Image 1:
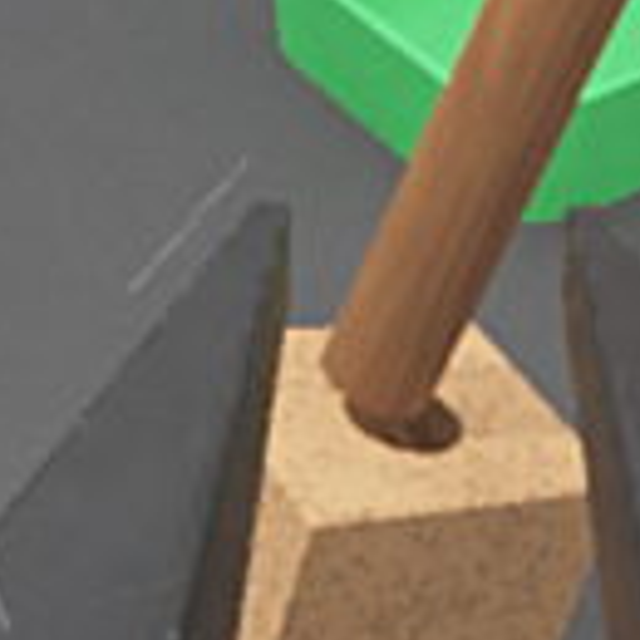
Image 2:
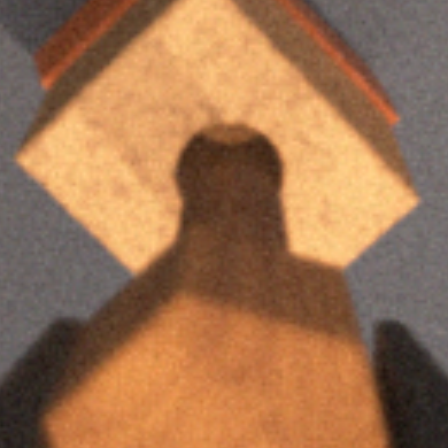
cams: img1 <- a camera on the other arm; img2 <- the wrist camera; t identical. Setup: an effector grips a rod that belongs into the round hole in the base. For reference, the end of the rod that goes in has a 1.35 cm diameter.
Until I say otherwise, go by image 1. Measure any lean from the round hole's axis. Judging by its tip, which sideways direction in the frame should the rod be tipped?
Right
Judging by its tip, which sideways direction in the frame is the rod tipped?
Left
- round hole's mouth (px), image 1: [403, 416]
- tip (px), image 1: [375, 379]
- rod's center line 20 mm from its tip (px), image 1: [444, 234]
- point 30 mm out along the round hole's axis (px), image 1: [479, 186]
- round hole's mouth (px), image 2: [229, 175]
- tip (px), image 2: [233, 215]
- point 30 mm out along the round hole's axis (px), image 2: [228, 253]
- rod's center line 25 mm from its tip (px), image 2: [231, 259]
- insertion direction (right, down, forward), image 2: [0.00, -0.35, 0.94]
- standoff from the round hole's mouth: 3.6 mm
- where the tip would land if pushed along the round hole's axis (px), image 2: [233, 207]
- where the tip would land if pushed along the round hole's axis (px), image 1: [367, 405]
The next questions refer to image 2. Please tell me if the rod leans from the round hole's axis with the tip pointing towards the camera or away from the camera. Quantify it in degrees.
7° away
